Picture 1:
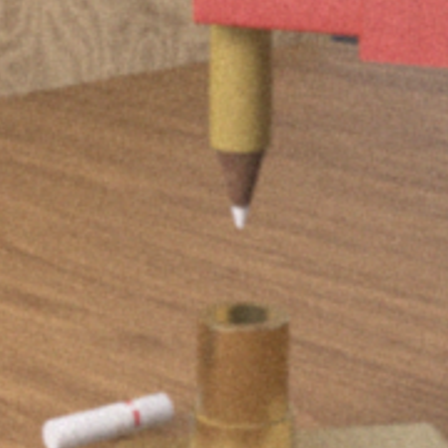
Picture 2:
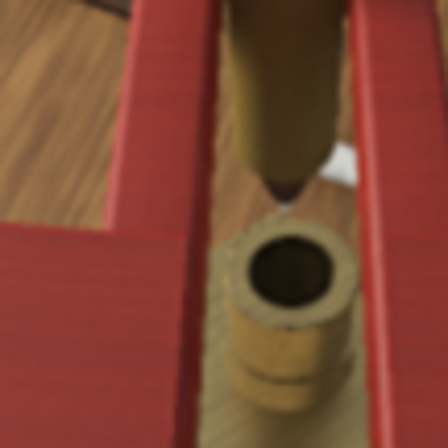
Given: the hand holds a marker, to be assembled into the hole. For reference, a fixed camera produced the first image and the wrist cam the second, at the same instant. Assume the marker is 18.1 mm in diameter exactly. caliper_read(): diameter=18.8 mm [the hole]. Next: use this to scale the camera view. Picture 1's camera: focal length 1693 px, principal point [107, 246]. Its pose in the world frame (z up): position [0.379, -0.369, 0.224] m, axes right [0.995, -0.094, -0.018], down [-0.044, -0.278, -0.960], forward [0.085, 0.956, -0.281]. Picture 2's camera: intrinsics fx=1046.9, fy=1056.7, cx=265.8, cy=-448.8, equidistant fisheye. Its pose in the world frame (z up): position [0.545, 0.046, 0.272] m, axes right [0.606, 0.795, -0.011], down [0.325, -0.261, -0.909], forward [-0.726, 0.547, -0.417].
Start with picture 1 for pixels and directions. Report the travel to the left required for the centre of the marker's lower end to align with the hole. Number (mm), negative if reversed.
-0.8

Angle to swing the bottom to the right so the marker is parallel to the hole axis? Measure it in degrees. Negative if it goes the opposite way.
0
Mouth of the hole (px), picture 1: [243, 314]
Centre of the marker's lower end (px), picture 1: [240, 226]
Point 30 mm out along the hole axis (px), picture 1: [243, 219]
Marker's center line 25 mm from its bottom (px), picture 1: [241, 144]
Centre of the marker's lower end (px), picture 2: [285, 208]
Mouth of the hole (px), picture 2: [291, 271]
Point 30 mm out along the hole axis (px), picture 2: [292, 204]
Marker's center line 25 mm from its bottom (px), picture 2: [285, 140]
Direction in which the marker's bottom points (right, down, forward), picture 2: [0.01, 0.91, 0.42]
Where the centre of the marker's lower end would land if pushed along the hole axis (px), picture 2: [284, 270]
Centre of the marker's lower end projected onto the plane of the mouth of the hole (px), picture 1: [240, 315]
